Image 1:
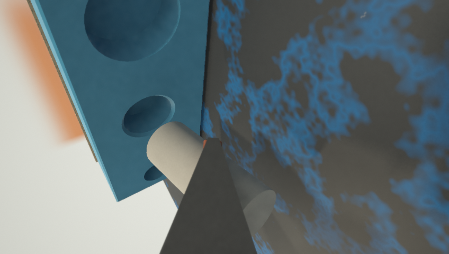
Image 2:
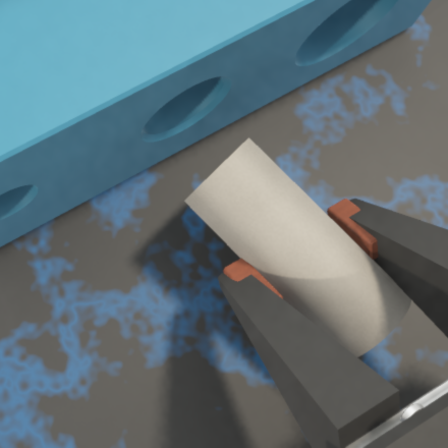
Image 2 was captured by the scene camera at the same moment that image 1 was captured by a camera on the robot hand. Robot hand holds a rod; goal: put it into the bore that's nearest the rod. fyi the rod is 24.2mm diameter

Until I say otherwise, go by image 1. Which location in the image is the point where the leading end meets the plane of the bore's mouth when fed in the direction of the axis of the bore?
[152, 118]
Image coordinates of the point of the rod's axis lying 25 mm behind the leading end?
[200, 170]
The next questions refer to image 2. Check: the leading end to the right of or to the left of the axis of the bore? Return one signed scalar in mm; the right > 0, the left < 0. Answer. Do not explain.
-2.1
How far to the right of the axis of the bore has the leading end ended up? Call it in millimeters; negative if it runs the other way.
-2.1
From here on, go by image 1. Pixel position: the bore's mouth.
[149, 117]
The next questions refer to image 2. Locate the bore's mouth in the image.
[186, 110]
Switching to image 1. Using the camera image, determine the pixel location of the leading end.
[168, 143]
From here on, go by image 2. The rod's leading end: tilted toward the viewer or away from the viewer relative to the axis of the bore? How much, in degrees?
13° toward
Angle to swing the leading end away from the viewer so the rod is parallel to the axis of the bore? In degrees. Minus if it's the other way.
+13
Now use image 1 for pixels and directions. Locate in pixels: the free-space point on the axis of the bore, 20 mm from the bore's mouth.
[167, 145]
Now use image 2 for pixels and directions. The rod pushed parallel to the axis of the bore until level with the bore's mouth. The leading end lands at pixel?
[180, 115]
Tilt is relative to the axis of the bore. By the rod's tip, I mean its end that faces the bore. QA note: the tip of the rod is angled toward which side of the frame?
Left
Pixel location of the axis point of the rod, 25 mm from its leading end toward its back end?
[283, 236]
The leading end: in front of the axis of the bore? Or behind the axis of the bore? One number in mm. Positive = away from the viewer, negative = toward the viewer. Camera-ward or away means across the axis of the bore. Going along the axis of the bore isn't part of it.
+0.7
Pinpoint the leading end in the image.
[216, 169]
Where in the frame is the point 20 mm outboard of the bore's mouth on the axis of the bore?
[226, 169]
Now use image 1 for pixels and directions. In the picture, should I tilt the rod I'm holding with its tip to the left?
No
